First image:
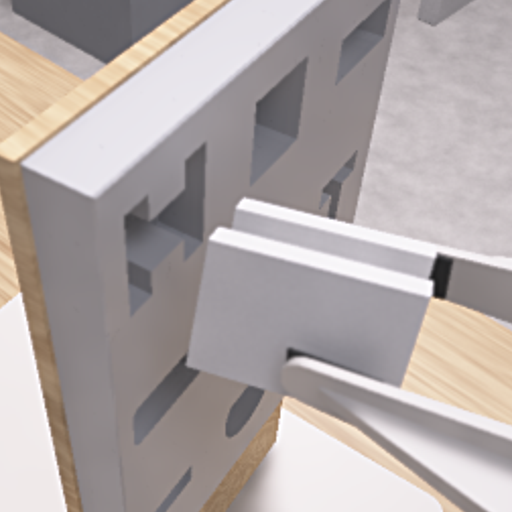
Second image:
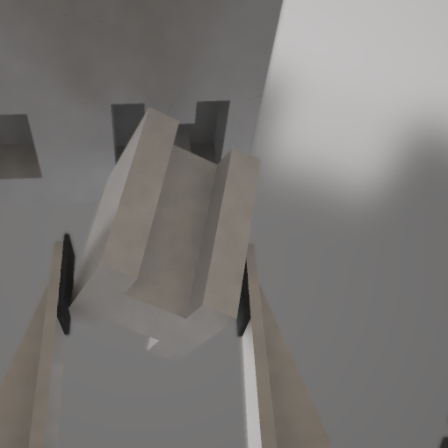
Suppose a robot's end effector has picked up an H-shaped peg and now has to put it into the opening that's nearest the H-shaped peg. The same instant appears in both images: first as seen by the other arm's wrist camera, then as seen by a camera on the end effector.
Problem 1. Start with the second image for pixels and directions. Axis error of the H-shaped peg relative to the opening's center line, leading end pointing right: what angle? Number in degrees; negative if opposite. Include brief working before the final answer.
Leading end at (179, 169)
30 mm back along its center line: (154, 271)
If it were straight, that would be at (189, 275)
The difference has a component of 34.4 px left
At about 4.62 px/mm, that's 34.4 / 4.62 = 7.4 mm
Its tail end leans asin(7.4 / 30) = 14° that way, so its leading end points right
Final answer: 14

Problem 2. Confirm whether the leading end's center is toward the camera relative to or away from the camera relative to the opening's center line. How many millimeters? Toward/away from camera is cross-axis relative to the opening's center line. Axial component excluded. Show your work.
The second image: leading end at (179, 169), opening at (169, 143)
The first image: leading end at (215, 279), opening at (167, 230)
Let g be the gap along the axis, d the offset away from the second image's camera, and s the offset to the right in the second image
s ≈ 2.2 mm
In the second image it looks 6.4 mm out along the axis: 0.74 g + 0.67 d - 0.01 s = 6.4
In the first image it looks 13.6 mm out along the axis: 0.9 g - 0.34 d - 0.26 s = 13.6
Solving: g = 13.7 mm, d = -5.5 mm
Final answer: toward, 5.5 mm

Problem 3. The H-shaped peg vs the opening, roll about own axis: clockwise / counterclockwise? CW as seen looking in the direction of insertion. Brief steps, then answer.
Across its leading end, its midline runs from (127, 145) to (230, 192)
Matched to the opening, that would run from (123, 160) to (237, 178)
So it's rolled about 22° clockwise
Final answer: clockwise

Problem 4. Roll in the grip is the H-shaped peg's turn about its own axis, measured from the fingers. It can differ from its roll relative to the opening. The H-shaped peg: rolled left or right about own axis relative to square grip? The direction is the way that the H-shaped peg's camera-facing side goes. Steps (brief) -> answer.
Across its leading end, its midline runs from (127, 145) to (230, 192)
Square in the fingers, that would run from (123, 160) to (237, 178)
So it's rolled about 23° right
Final answer: right

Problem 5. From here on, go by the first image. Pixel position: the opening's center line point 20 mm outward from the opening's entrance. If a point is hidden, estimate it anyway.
(247, 267)

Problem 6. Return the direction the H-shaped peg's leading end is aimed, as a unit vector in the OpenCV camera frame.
[-0.94, -0.27, 0.22]

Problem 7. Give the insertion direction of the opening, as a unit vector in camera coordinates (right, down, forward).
[-0.82, -0.42, 0.39]

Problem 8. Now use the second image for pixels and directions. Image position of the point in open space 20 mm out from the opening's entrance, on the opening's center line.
(173, 204)

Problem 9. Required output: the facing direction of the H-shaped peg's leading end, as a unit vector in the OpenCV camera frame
[0.22, -0.81, 0.54]

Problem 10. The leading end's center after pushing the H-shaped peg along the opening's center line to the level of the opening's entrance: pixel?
(176, 128)

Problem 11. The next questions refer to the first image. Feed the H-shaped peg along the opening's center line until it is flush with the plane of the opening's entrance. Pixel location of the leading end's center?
(163, 254)

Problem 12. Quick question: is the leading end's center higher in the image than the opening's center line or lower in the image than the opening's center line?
lower

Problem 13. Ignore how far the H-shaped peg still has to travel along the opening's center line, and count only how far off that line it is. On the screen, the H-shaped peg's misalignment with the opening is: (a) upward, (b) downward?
(b) downward

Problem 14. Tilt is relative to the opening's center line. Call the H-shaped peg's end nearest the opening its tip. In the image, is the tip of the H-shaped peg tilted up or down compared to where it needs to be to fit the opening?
down
